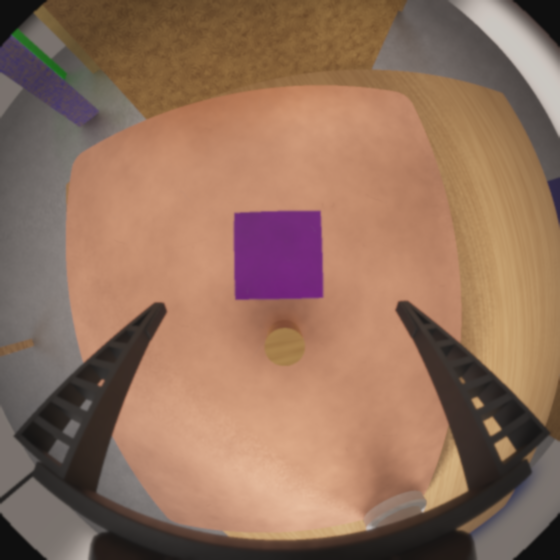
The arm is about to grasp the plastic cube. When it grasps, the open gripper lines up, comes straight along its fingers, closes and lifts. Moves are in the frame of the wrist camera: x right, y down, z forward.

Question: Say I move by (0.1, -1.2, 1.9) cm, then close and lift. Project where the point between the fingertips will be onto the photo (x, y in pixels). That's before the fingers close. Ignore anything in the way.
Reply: (283, 279)

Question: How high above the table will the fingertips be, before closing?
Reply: 4.5 cm

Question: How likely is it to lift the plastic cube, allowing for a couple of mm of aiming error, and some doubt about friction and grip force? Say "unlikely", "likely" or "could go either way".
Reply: could go either way
